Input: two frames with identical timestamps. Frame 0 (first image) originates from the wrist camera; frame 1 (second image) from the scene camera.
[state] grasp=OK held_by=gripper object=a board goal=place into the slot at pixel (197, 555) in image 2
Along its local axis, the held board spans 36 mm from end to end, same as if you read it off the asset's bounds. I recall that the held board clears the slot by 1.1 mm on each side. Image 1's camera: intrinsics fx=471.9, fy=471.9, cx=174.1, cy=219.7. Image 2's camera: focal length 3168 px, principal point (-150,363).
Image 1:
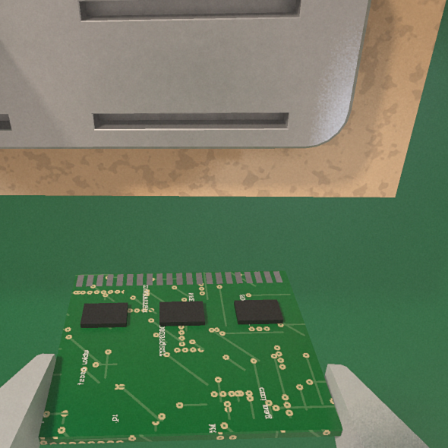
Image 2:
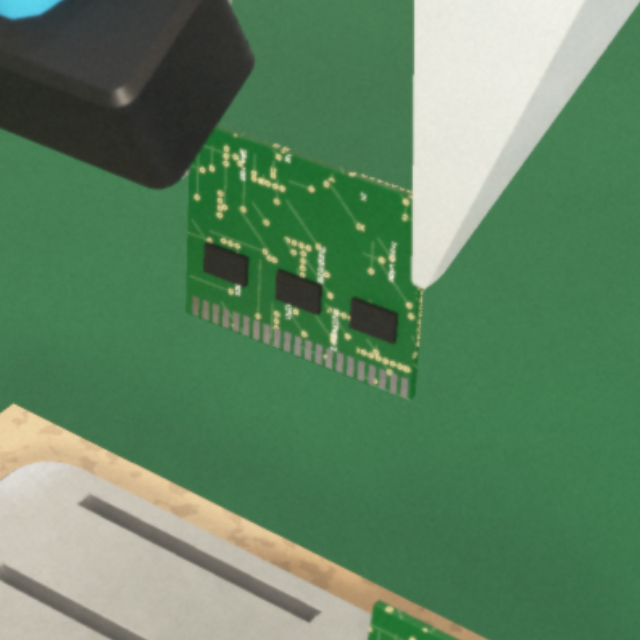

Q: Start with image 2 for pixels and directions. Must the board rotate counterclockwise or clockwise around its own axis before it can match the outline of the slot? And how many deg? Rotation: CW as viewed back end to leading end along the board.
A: Counterclockwise, 1°
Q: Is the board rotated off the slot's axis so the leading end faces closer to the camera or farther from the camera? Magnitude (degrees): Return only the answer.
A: Closer, 2°
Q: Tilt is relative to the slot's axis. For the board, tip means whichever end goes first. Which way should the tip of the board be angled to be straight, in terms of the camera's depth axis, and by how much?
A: Away from the camera, 2°
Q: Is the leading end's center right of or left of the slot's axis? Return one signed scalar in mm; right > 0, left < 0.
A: 11.7
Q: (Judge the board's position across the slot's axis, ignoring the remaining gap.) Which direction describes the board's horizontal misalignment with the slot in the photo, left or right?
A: Right
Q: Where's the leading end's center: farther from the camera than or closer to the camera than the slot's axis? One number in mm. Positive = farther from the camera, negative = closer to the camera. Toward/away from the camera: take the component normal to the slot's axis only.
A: 19.0
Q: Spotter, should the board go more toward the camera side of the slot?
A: Yes
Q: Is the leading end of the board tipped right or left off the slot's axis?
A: Right
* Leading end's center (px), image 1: (181,275)
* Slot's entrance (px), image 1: (189,121)
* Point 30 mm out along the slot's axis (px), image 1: (184,182)
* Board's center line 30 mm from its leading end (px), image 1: (189,399)
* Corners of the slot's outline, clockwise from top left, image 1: (92,114), (289,113), (287,128), (94,129)
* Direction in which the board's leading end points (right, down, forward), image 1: [-0.03, -0.54, 0.84]
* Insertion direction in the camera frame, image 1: [0.06, -0.54, 0.84]
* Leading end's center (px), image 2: (297,354)
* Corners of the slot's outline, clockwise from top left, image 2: (77,503), (90,492), (321,610), (309,621)
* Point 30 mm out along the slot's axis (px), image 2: (215,407)
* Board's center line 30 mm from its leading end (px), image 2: (305,193)
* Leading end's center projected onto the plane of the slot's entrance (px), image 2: (277,494)
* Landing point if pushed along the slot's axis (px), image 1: (186,204)
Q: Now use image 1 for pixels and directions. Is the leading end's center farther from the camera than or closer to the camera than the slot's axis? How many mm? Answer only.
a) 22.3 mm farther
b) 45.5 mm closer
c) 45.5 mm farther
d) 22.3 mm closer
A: a
